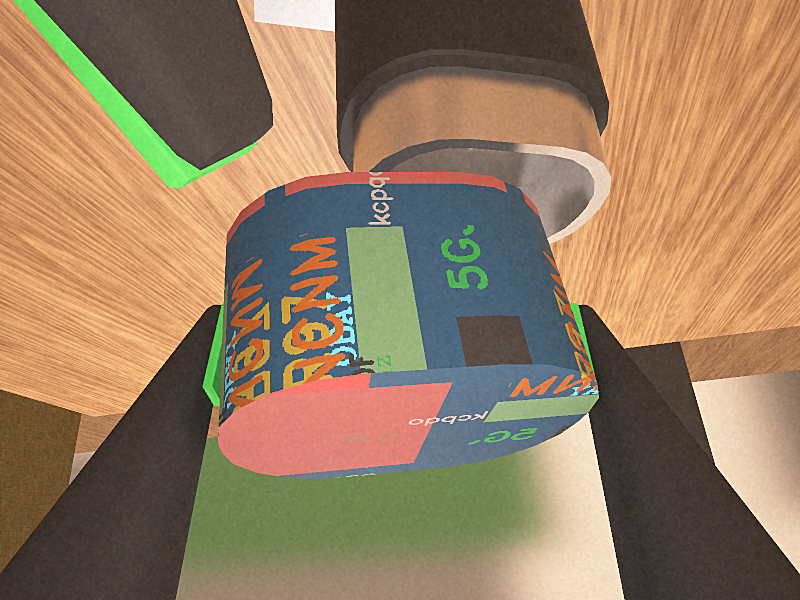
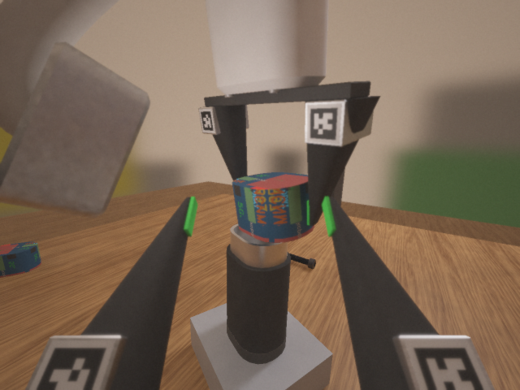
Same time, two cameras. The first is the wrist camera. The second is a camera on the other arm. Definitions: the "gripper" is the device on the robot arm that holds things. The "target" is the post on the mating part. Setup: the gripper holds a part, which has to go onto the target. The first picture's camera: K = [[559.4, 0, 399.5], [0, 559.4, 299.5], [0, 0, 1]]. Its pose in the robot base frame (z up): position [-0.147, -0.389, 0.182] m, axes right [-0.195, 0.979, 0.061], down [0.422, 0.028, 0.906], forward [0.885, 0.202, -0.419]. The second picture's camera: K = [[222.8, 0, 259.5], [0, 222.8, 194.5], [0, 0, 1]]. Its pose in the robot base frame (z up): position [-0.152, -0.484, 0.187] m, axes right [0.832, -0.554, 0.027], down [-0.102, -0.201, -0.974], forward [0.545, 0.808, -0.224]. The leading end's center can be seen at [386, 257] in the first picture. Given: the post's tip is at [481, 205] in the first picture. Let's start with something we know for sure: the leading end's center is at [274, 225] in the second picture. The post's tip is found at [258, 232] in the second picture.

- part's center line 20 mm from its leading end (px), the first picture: [401, 359]
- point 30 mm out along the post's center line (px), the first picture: [502, 355]
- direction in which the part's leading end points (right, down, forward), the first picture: [-0.13, -0.84, 0.53]
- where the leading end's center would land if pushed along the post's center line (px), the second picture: [273, 241]
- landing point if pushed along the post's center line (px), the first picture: [383, 201]
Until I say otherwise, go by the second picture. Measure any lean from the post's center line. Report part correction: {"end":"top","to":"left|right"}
{"end":"top","to":"right"}
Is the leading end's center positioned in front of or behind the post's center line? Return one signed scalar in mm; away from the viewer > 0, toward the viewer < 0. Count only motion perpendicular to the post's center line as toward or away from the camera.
-15
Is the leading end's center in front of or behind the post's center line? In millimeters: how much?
15 mm in front
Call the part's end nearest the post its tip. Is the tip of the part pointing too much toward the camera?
No
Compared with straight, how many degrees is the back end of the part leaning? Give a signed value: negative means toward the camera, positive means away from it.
-3°
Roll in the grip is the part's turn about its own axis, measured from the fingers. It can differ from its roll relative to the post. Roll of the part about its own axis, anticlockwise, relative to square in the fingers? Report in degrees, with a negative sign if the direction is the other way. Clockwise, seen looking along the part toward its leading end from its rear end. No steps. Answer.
-7
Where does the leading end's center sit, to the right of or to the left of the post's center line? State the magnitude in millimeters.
12 mm right
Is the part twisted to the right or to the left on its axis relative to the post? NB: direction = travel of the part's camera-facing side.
right
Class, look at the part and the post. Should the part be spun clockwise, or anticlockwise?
clockwise
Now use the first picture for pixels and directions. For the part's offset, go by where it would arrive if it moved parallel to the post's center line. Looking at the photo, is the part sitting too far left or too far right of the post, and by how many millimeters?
Too far left, 18 mm
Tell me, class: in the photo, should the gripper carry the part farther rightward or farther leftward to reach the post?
It should carry it farther rightward.
